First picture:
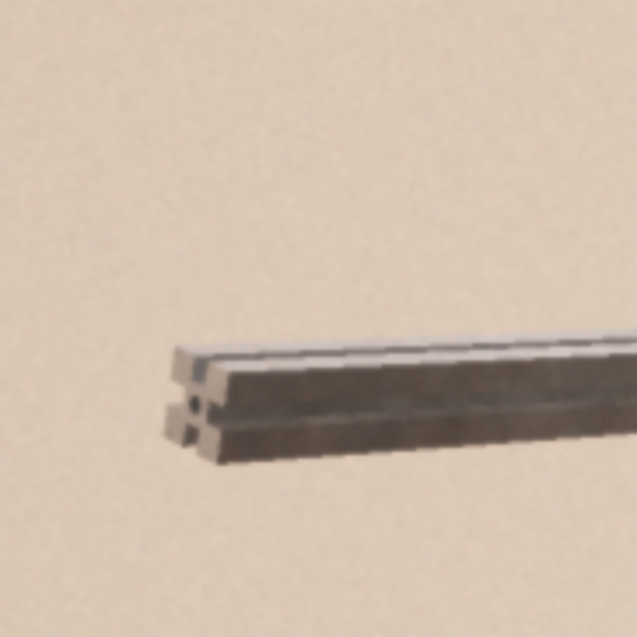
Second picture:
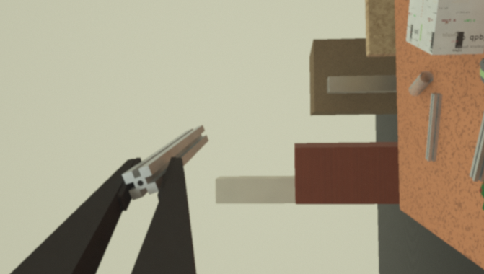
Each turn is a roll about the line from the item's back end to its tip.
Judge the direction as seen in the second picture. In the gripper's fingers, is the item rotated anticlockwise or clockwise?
Anticlockwise

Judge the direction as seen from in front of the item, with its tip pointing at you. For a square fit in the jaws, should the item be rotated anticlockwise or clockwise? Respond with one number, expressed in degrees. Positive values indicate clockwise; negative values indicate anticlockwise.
-19
